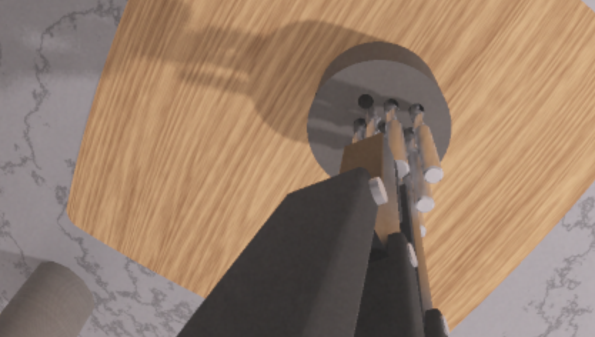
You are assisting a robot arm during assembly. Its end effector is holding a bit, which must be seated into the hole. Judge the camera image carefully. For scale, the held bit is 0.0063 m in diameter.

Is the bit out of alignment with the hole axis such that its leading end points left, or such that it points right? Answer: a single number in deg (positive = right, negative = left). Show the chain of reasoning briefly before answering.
Leading end at (372, 113)
20 mm back along its center line: (374, 131)
If it were straight, that would be at (373, 131)
The difference has a component of 1.0 px right
At about 2.66 px/mm, that's 1.0 / 2.66 = 0.4 mm
Its tail end leans asin(0.4 / 20) = 1° that way, so its leading end points left
Answer: -1
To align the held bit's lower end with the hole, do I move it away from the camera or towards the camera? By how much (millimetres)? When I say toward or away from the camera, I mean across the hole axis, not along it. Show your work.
Leading end at (372, 113), hole at (365, 101)
Gap along the axis ≈ 1.5 mm
Pushed straight in, it lands at (372, 112)
Its miss has a component of 10.5 px away from the camera
Scale that way ≈ 2.25 px/mm
Offset = 10.5 / 2.25 = 4.7 mm
Answer: towards, 4.7 mm
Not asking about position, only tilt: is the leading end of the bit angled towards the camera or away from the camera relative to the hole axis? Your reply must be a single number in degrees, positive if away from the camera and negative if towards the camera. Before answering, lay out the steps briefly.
If it were straight, the bit would be seen about 20° from end-on
It's seen about 20° from end-on
Its tail end leans 20 - 20 = 0°
Answer: 0
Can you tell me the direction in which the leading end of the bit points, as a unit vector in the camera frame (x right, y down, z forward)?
[0.00, -0.44, 0.90]
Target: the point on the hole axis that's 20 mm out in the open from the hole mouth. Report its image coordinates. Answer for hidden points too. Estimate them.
(365, 118)
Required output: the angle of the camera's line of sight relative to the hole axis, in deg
19°
